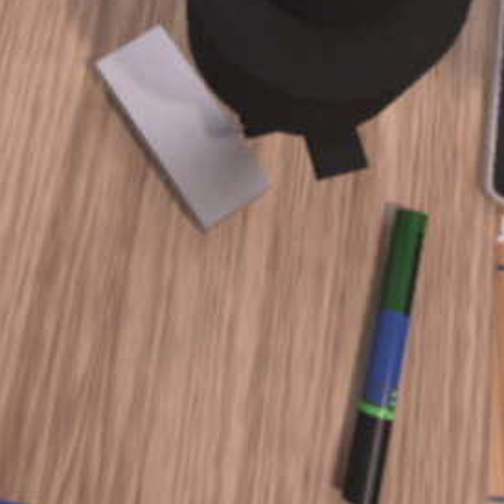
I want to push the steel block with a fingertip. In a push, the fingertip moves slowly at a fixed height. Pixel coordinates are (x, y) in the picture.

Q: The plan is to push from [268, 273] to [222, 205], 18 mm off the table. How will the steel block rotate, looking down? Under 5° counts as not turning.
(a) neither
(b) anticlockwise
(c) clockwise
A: a
